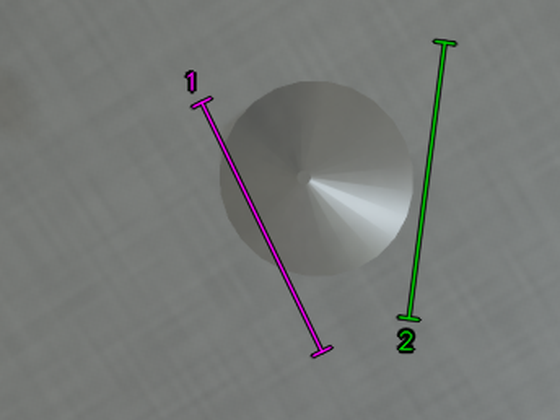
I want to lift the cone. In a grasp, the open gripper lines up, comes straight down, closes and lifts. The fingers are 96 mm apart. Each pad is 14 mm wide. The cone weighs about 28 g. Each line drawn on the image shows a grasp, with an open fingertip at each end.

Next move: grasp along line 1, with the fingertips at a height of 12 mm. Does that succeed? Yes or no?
No
